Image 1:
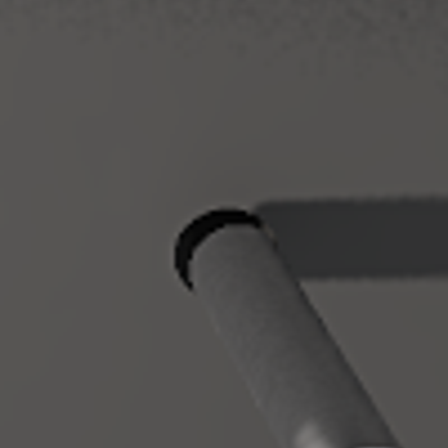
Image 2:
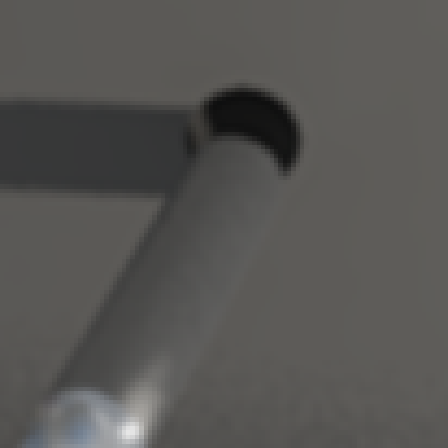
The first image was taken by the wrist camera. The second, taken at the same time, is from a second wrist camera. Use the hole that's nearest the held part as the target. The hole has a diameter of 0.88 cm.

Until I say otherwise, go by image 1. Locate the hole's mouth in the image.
(226, 255)
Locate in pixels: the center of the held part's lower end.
(232, 262)
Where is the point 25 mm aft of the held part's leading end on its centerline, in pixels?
(316, 406)
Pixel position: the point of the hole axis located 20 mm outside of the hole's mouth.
(243, 371)
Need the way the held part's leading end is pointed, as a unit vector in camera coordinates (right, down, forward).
[-0.36, -0.47, 0.80]
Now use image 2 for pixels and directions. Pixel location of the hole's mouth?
(243, 140)
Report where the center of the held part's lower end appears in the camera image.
(236, 179)
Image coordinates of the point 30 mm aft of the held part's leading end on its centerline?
(123, 378)
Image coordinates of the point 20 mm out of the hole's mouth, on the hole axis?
(225, 263)
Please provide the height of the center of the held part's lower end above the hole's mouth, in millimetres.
4.1 mm
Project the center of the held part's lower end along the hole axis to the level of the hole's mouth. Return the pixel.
(240, 156)
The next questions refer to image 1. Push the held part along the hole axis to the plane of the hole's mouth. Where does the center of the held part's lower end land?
(229, 241)
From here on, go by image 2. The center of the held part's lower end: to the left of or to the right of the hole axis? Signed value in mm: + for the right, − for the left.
-0.1
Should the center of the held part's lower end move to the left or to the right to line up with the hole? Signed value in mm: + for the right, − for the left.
0.1
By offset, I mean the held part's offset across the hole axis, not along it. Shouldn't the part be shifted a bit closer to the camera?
Yes
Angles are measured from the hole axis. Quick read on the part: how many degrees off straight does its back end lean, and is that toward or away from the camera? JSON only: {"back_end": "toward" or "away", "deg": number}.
{"back_end": "away", "deg": 2}
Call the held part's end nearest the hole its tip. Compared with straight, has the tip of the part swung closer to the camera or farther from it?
closer
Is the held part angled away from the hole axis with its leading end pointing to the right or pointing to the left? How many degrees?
Right, 11 degrees
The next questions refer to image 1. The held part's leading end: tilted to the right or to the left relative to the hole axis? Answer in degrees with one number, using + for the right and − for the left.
-11
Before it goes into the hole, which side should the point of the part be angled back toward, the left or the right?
It should be angled back toward the right.
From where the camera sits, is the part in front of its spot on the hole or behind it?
in front
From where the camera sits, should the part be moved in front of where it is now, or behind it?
behind
